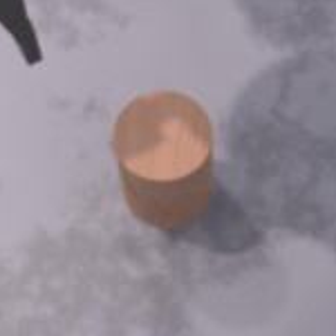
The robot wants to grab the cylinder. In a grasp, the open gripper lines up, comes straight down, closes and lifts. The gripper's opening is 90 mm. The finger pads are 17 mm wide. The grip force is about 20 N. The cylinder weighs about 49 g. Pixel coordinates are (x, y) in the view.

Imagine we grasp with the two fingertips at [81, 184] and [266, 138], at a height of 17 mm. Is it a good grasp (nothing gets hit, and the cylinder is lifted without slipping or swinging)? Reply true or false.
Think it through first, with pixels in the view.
Way in: clear.
The fingers overlap it by 39 mm from their tips.
Width at the pads: 42 mm
Once gripped, the pads press on it head-on.
Weight: about 49 g
Center of mass: [165, 162], 5 mm horizontally from the middle of where it's gripped
The pads can hold that.
Answer: true
